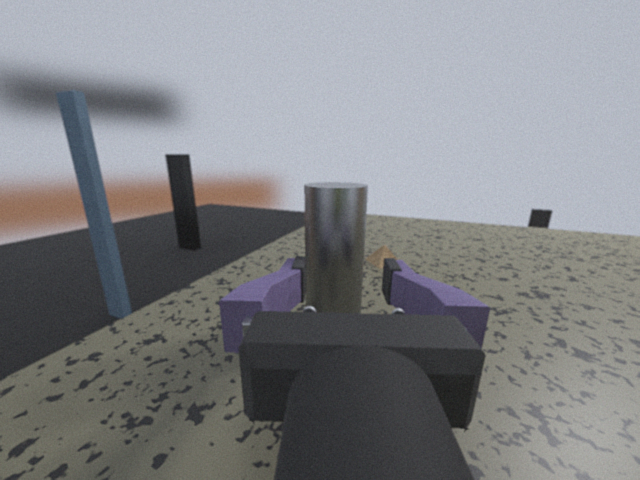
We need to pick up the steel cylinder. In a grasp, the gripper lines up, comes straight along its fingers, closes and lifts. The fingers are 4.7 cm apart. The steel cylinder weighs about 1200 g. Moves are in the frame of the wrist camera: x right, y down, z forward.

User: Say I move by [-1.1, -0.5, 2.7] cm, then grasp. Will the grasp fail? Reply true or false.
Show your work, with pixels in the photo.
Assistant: Open fingertips: [293, 261] and [358, 262]
Their height above the table: 4.9 cm
Way in: a finger hits the steel cylinder at [359, 280].
Answer: true

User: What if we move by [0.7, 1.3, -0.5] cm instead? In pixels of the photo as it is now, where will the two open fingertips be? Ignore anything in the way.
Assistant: [317, 295] and [395, 297]

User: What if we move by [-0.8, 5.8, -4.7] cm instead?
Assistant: [283, 413] and [388, 417]
